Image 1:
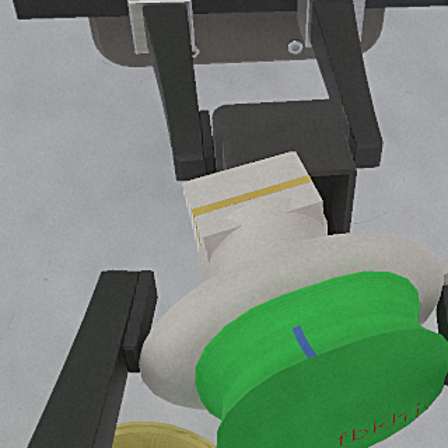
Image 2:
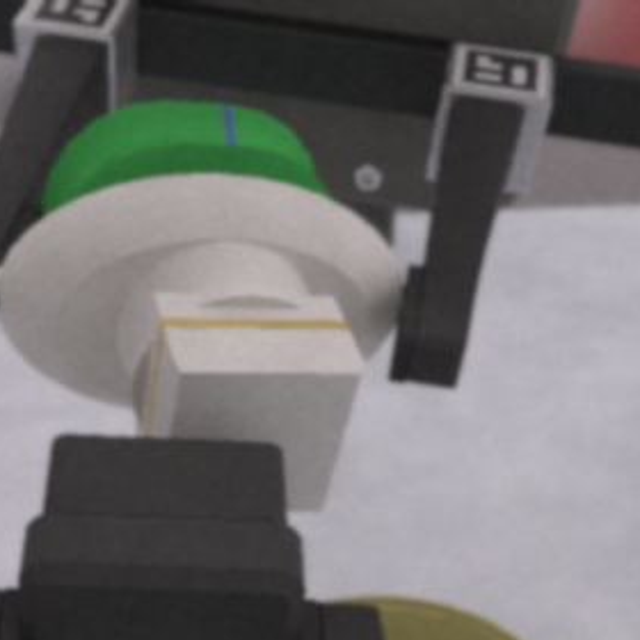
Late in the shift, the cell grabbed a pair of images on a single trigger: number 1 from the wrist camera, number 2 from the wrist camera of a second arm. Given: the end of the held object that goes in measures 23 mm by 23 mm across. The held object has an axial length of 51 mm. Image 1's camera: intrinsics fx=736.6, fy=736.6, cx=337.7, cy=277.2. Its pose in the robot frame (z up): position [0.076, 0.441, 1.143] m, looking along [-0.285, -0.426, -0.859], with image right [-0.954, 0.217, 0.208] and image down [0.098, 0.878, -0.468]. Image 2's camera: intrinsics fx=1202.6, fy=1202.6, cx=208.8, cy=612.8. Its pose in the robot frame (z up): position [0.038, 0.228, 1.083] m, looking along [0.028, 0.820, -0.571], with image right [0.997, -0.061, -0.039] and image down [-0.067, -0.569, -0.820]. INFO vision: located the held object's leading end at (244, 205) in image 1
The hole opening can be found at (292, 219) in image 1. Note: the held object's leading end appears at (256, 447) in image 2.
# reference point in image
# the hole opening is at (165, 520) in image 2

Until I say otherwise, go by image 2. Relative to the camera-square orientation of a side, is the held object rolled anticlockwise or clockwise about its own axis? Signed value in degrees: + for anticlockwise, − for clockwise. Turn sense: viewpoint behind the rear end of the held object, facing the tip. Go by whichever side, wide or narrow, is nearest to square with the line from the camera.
25

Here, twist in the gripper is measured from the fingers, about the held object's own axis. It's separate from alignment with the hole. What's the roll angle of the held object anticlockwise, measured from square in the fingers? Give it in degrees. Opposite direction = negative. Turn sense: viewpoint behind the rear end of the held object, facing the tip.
5

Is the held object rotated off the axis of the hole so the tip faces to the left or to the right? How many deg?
12° right

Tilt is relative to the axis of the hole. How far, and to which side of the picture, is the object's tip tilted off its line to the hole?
12° to the right

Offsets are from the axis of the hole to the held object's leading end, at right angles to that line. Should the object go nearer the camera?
No

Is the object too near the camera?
Yes

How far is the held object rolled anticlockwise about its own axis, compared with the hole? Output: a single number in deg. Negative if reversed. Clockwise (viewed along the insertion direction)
6

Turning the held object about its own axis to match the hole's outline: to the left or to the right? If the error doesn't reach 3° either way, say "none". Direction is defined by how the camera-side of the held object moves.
left

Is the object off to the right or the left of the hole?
It's off to the right.

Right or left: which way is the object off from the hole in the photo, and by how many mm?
Right, 11.2 mm

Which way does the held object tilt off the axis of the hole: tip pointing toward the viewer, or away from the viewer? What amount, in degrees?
1° toward
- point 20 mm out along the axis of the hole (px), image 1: (307, 287)
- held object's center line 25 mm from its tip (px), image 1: (286, 295)
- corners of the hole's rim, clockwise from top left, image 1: (236, 182), (349, 173), (340, 251), (239, 260)
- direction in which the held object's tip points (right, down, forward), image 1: [-0.38, -0.73, 0.57]
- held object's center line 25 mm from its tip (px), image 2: (215, 329)
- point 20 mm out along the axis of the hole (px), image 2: (169, 417)
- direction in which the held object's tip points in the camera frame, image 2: [0.20, 0.73, -0.66]
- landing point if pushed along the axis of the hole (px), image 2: (257, 469)
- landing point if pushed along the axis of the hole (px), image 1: (242, 192)

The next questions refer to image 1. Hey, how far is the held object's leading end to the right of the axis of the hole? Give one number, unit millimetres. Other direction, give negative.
-9.4

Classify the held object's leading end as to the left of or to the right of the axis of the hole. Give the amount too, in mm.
9.4 mm left
